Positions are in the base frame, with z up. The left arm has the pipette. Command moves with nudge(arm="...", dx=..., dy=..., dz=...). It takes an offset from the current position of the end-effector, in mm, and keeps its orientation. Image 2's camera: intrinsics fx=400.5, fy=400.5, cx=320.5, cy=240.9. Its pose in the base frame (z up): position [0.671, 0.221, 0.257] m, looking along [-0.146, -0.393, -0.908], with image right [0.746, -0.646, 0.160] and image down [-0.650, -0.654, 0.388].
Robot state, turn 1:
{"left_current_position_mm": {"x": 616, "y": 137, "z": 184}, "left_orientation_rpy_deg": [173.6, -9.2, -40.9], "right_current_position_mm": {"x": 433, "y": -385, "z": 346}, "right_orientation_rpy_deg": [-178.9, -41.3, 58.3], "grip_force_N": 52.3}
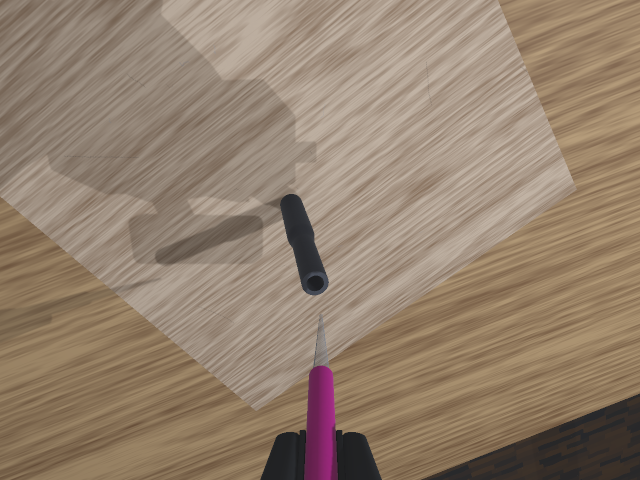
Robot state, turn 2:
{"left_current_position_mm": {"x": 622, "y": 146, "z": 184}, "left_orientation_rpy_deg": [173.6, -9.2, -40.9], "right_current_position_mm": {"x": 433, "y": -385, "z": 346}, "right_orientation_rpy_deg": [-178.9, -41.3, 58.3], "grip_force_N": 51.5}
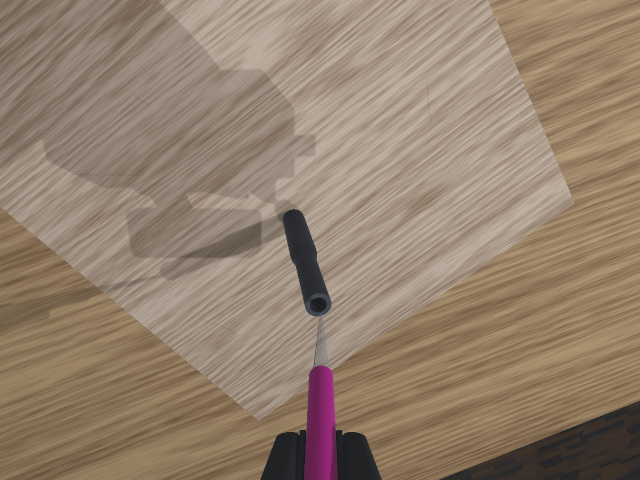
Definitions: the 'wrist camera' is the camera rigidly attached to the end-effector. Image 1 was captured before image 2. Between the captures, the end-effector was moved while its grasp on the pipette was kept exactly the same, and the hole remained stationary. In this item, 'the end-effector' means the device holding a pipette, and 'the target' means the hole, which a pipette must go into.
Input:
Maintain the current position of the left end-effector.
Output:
nudge(arm="left", dx=0, dy=0, dz=0)
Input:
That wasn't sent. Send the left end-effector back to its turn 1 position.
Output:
nudge(arm="left", dx=-6, dy=-9, dz=0)
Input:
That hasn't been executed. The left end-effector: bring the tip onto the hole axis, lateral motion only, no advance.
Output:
nudge(arm="left", dx=0, dy=0, dz=0)
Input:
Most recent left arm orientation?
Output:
[173.6, -9.2, -40.9]
